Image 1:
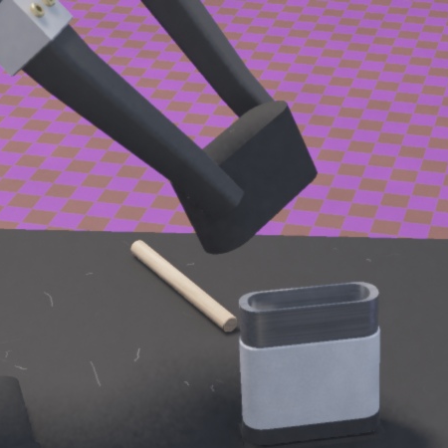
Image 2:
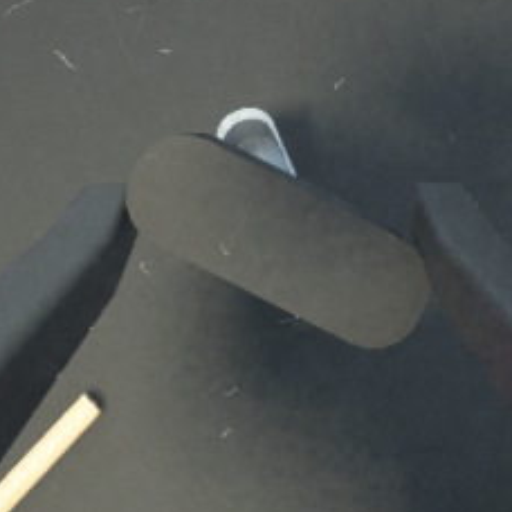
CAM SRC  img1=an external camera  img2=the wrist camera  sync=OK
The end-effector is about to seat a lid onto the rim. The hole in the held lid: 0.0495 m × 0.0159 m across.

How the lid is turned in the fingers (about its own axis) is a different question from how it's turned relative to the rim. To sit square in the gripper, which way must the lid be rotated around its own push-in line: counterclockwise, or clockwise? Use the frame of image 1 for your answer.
It must be rotated counterclockwise, by 26.4 degrees.

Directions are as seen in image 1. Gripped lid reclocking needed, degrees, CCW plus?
+26.4°

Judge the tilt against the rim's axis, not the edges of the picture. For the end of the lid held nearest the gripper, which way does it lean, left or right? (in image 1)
left

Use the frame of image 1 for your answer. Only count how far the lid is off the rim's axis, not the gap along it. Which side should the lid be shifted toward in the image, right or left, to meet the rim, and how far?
Right, 15.0 mm

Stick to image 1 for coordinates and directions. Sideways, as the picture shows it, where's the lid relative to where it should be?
Too far left

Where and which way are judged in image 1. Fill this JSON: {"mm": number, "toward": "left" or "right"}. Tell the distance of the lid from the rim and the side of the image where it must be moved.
{"mm": 15.0, "toward": "right"}

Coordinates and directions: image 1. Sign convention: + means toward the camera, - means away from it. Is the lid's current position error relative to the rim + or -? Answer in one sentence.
The error is +.

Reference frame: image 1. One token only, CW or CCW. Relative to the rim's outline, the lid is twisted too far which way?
CCW
